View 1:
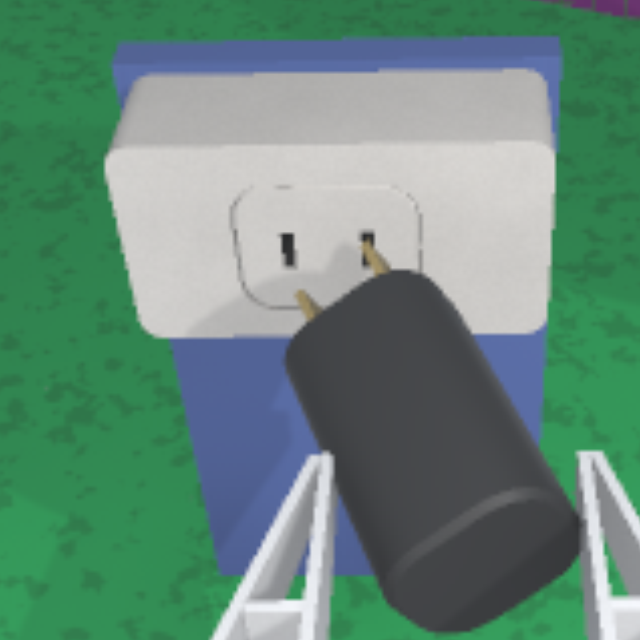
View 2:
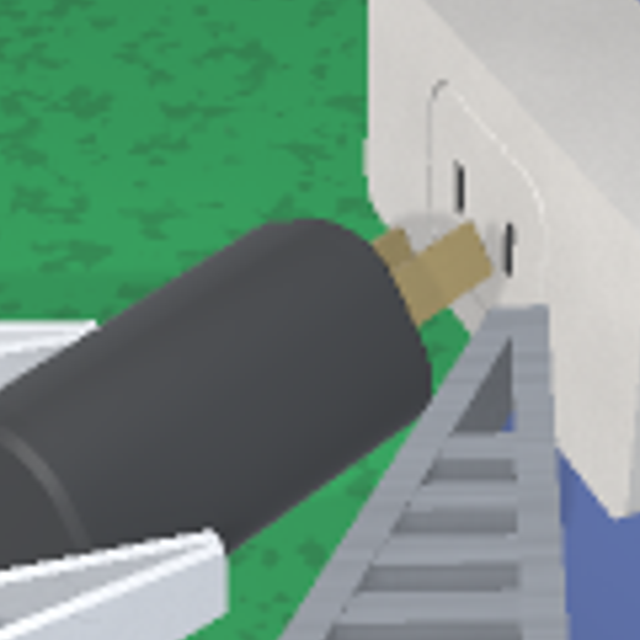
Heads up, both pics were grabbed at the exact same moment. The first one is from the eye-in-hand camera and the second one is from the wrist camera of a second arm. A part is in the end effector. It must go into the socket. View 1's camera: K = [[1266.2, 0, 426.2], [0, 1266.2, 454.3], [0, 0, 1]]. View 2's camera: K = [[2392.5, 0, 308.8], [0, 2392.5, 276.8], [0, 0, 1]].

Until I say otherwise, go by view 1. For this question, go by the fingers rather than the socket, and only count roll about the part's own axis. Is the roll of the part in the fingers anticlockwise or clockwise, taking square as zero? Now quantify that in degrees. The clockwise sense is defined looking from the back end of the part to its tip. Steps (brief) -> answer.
Across its tip, its midline runs from (304, 302) to (376, 250)
Square in the fingers, that would run from (297, 288) to (383, 265)
So it's rolled about 28° anticlockwise
So: 28 degrees anticlockwise
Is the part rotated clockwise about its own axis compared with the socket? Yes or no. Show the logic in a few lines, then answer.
Across its tip, its midline runs from (304, 302) to (376, 250)
Matched to the socket, that would run from (297, 287) to (383, 265)
So it's rolled about 29° anticlockwise
So: no
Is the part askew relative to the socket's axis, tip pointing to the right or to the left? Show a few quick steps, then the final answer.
Tip at (340, 276)
50 mm back along its center line: (459, 510)
If it were straight, that would be at (317, 510)
The difference has a component of 142.4 px to the right
At about 7.64 px/mm, that's 142.4 / 7.64 = 18.6 mm
Its back end leans asin(18.6 / 50) = 22° that way, so its tip points to the left
So: left
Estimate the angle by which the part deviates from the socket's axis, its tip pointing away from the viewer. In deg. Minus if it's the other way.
-1
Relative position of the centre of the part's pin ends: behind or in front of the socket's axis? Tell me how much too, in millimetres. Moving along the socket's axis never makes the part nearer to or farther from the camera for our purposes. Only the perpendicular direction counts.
0.7 mm behind
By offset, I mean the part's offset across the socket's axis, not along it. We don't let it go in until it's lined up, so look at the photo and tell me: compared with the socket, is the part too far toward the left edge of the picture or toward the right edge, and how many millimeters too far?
Toward the right edge, 2.3 mm
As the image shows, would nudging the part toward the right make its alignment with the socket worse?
Yes
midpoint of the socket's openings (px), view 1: (328, 250)
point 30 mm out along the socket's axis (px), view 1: (314, 373)
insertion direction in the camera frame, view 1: [0.01, -0.70, 0.71]
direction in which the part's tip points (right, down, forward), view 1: [-0.36, -0.70, 0.61]
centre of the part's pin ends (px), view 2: (445, 248)
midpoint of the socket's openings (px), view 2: (483, 218)
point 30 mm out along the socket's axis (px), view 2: (232, 279)
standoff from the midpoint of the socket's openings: 5.6 mm
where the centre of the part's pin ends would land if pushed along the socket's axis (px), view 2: (491, 236)
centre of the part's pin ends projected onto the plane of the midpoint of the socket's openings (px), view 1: (342, 255)
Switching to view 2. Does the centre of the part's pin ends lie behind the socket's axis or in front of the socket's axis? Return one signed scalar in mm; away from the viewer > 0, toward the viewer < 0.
-1.1
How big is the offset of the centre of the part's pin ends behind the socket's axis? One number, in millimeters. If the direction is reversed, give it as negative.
-1.1
